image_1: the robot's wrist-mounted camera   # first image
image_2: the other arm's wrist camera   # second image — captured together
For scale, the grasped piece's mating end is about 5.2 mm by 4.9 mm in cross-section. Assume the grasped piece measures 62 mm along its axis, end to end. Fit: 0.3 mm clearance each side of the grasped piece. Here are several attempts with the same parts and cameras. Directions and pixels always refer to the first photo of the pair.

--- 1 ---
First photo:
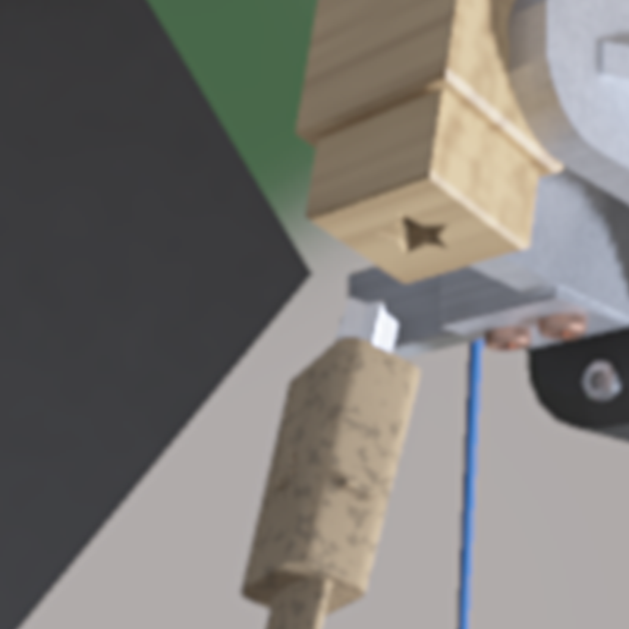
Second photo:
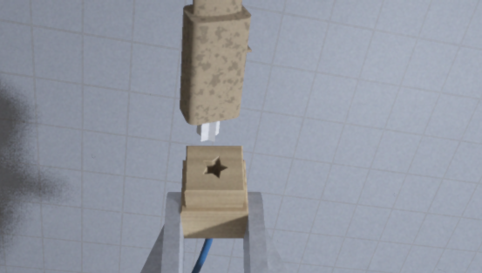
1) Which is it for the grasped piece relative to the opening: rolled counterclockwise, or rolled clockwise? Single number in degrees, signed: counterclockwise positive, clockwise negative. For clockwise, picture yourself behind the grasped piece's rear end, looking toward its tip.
20
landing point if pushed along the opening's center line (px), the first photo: (382, 226)
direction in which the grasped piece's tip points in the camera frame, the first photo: [0.23, -0.91, 0.34]

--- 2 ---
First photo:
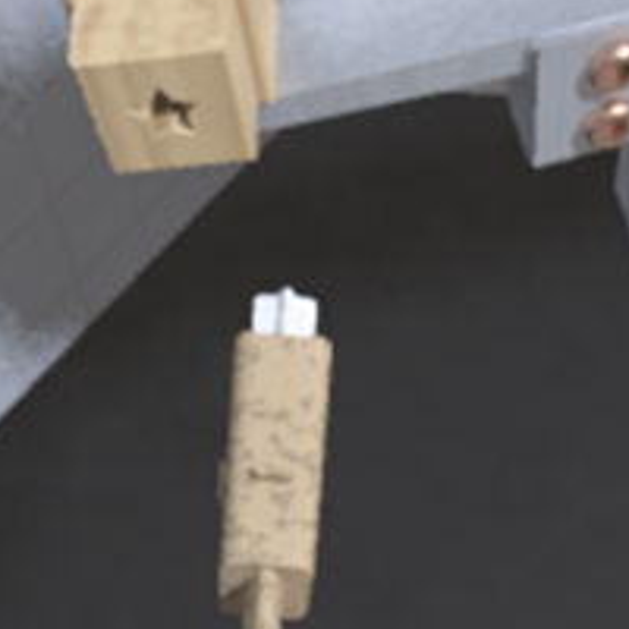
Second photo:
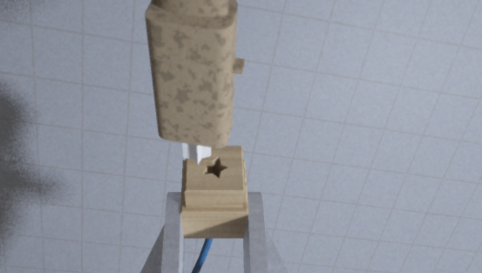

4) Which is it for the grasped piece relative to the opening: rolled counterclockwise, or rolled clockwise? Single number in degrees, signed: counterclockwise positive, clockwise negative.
-12
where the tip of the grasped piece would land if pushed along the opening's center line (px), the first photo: (287, 130)
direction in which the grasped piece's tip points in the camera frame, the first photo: [0.07, -0.94, 0.34]

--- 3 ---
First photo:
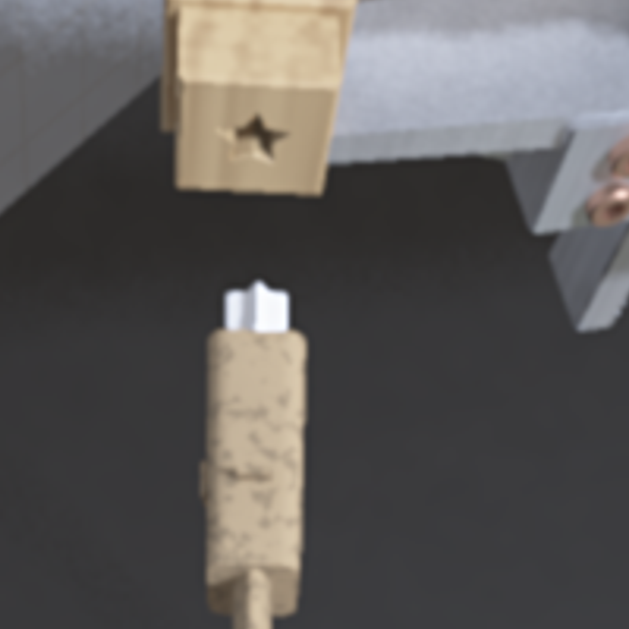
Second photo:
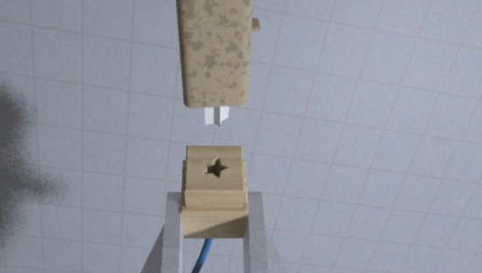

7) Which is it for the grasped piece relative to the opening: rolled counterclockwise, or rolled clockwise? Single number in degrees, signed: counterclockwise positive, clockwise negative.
4
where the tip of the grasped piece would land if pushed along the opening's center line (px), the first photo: (256, 140)
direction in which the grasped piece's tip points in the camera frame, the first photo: [0.01, -0.95, 0.33]

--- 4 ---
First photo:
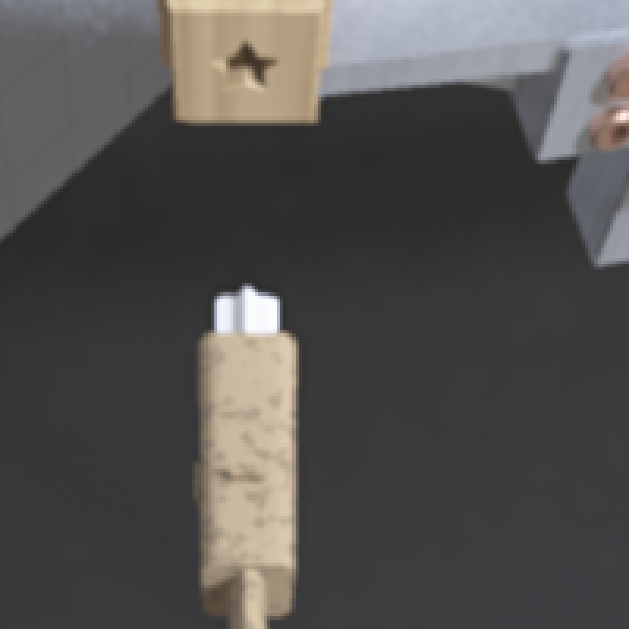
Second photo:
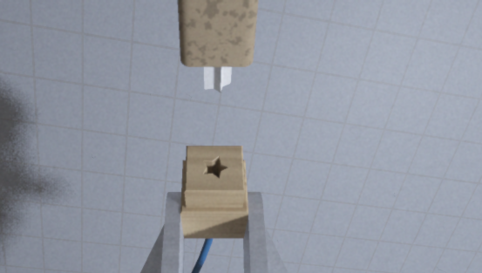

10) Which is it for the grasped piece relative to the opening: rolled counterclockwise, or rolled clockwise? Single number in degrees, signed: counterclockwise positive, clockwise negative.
0
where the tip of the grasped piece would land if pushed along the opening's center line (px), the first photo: (245, 68)
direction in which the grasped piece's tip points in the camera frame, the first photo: [-0.01, -0.94, 0.34]

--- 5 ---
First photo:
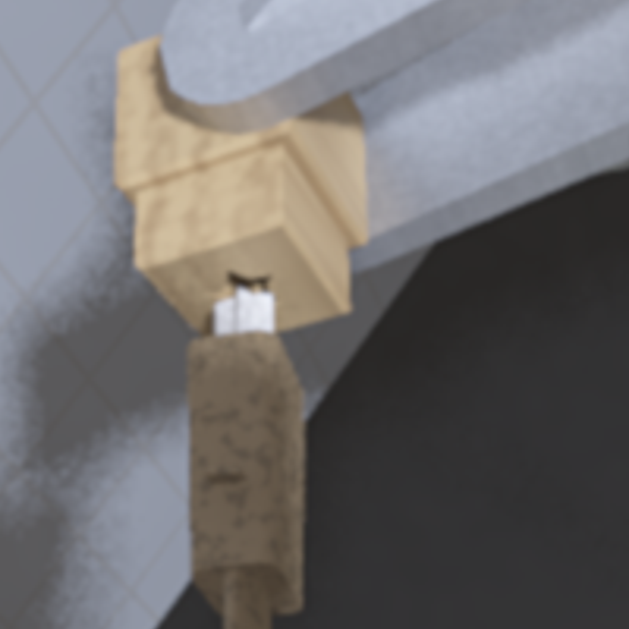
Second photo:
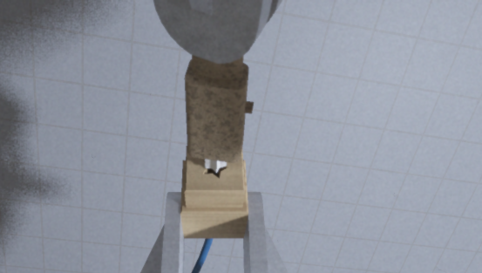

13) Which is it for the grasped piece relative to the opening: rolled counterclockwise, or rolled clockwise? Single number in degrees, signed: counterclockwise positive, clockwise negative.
-11
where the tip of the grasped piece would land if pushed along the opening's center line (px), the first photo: (246, 290)
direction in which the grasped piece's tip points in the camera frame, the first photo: [-0.01, -0.94, 0.34]
